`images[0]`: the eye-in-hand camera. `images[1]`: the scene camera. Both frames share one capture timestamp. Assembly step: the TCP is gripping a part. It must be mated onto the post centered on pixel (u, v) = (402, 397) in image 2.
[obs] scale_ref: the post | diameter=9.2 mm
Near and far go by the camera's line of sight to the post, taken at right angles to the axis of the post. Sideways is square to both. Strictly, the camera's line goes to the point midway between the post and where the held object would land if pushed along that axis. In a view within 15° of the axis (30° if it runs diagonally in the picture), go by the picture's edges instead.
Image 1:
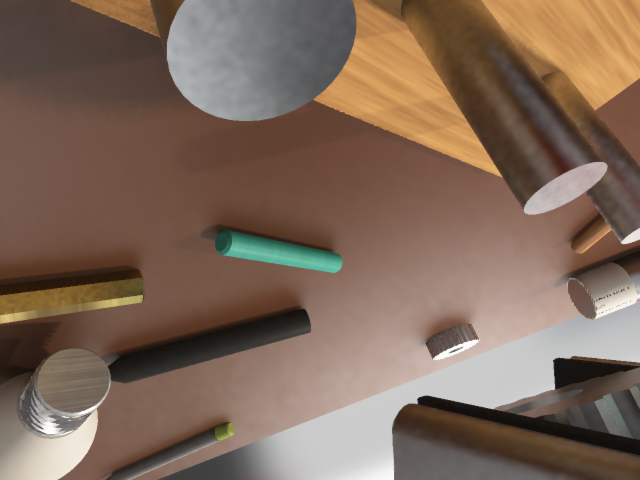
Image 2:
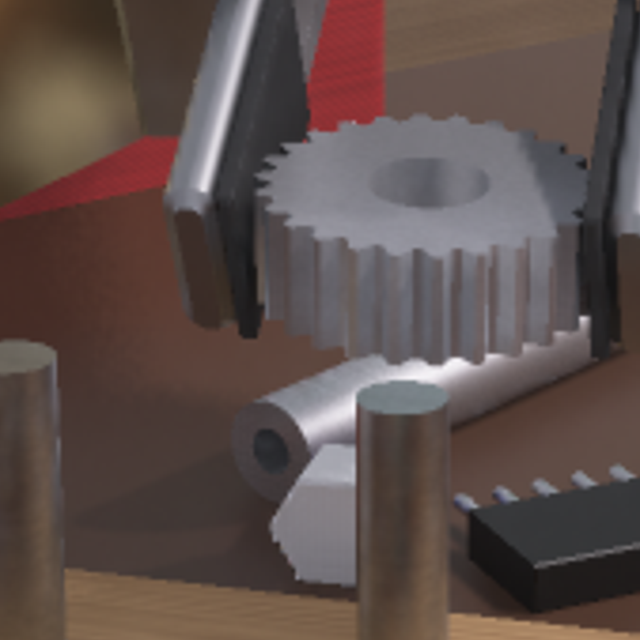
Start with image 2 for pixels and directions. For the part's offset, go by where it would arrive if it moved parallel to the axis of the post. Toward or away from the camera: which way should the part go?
Away from the camera

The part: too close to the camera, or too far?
Too close

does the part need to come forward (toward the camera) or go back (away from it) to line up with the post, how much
back, 19 mm

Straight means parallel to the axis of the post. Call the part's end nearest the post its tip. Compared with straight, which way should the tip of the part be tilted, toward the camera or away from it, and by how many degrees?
Toward the camera, 6°

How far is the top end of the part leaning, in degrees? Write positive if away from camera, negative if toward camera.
-6°

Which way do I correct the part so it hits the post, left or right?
left

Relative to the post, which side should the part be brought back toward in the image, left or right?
Left

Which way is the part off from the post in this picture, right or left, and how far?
Right, 2 mm
